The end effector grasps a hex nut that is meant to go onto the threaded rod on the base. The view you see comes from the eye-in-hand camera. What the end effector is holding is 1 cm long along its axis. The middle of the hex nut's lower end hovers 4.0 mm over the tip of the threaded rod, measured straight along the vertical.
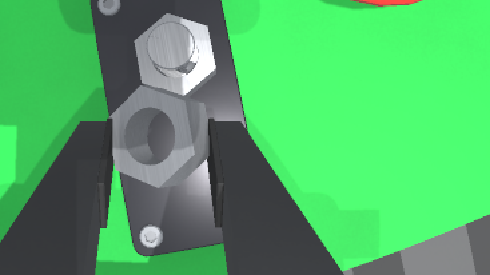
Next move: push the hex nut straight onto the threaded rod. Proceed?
Not yet. Swing the hex nut's top 22 degrees right and 2 degrees up in the image, pivoting on its leading end. Move the hex nut 1 mm left and 22 mm up in the image. Then push it straight on.
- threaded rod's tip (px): (170, 45)
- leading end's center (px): (170, 136)
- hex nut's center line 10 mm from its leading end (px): (149, 136)
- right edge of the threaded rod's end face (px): (194, 45)
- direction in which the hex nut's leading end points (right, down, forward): [0.43, 0.13, 0.89]
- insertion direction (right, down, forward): [0.06, 0.19, 0.98]
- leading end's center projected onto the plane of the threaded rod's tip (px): (172, 136)
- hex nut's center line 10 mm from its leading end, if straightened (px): (167, 134)
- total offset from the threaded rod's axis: 22 mm
